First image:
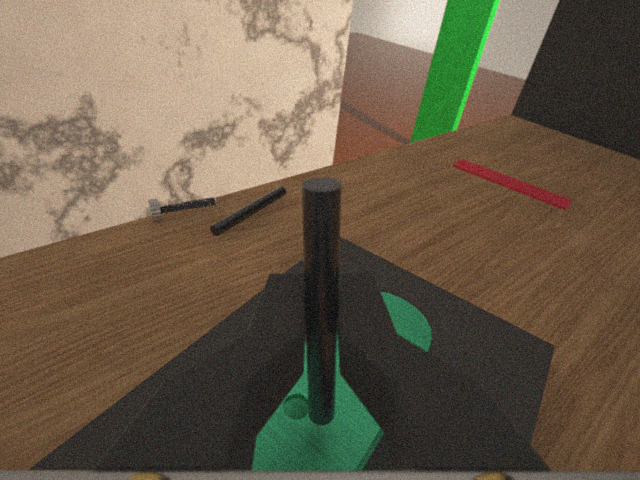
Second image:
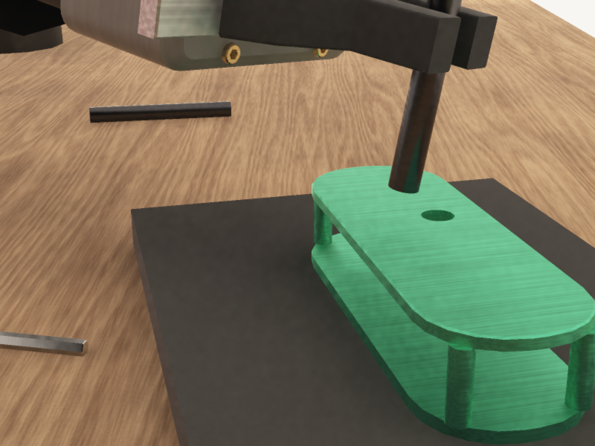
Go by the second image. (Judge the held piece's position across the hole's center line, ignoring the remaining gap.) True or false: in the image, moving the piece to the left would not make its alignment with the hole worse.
False
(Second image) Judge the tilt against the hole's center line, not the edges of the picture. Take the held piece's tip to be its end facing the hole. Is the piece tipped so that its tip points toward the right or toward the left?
Its tip points toward the left.
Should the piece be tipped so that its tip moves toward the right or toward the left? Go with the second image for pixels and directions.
Its tip should move toward the right.
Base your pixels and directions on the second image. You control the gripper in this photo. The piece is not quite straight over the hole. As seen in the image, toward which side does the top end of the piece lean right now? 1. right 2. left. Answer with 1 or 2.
1
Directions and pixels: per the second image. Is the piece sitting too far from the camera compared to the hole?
No
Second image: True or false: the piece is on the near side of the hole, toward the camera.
True
